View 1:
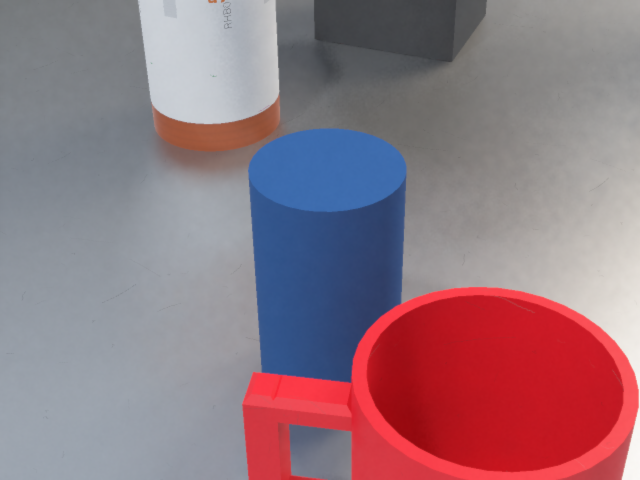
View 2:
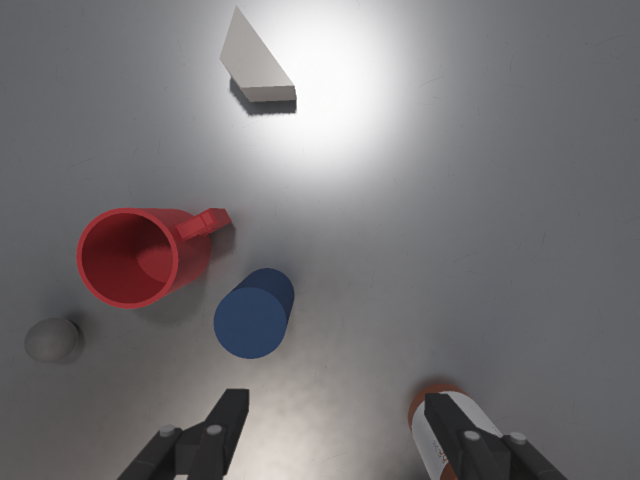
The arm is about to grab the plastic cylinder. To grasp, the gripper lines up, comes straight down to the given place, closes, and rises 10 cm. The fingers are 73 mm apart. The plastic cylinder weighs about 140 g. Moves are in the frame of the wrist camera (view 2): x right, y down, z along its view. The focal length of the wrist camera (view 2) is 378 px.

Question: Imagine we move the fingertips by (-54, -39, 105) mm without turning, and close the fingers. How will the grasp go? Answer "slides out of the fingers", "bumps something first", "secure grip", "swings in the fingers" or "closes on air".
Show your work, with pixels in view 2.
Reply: Open fingertips: (200, 280) and (305, 283)
Their height above the table: 69 mm
Way in: clear.
The fingers overlap it by 15 mm from their tips.
They meet a corner or a slope.
That's too steep for friction to hold.
Answer: slides out of the fingers

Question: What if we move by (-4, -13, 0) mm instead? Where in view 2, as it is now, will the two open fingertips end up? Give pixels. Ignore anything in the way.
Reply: (238, 369) and (413, 373)

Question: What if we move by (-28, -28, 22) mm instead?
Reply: (199, 322) and (353, 326)

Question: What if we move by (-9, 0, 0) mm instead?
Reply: (228, 400) and (403, 404)

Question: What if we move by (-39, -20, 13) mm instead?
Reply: (168, 342) and (329, 346)

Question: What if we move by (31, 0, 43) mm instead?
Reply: (322, 366) and (460, 369)

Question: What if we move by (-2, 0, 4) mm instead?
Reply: (246, 396) and (417, 400)

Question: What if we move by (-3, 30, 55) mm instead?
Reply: (262, 413) and (392, 416)
